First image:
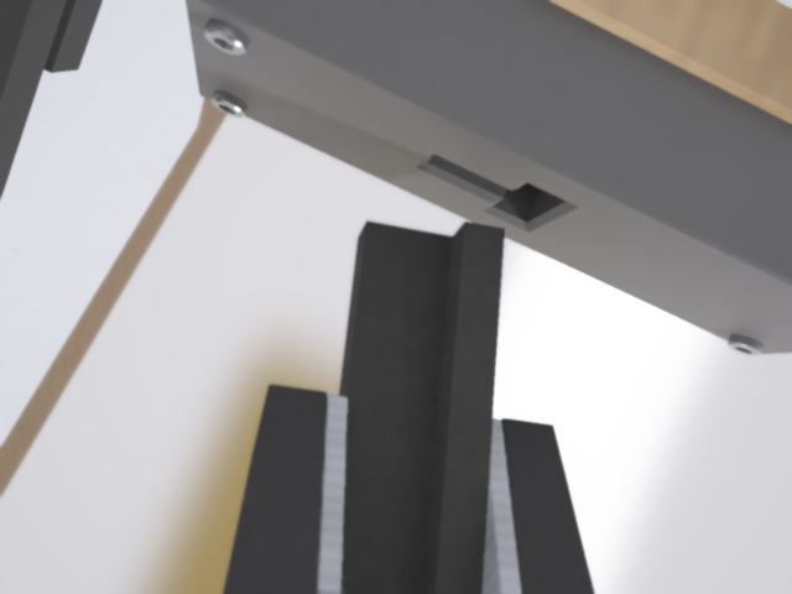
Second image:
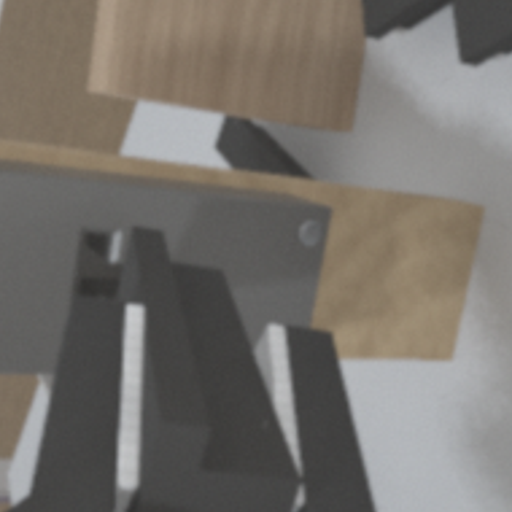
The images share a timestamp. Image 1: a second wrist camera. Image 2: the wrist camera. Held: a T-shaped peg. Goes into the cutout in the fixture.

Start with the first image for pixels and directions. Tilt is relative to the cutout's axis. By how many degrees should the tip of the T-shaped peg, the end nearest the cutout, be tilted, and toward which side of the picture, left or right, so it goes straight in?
17° to the right

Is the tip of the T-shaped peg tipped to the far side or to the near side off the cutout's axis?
Far side

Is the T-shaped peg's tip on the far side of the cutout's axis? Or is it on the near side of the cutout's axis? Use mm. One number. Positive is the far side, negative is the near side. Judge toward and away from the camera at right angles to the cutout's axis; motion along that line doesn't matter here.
+2.8

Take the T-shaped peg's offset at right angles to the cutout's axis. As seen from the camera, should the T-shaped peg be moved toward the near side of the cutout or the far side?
near
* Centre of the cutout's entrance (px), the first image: (487, 190)
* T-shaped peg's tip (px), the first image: (423, 240)
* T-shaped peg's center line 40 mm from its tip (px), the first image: (395, 541)
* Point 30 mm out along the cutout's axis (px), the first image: (402, 395)
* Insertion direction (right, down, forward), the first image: [0.39, -0.91, 0.15]
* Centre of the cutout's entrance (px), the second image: (124, 283)
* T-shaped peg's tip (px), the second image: (170, 278)
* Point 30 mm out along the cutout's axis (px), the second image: (190, 336)
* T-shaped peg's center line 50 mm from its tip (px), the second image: (212, 461)
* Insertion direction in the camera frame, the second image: [-0.41, -0.19, 0.89]
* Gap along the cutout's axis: 9.1 mm
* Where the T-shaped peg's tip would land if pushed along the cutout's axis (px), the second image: (152, 265)
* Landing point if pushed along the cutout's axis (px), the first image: (448, 181)

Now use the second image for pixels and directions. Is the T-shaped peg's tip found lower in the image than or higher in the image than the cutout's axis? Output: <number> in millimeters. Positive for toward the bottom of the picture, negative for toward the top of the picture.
-2.7

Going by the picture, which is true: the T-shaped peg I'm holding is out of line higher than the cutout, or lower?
higher
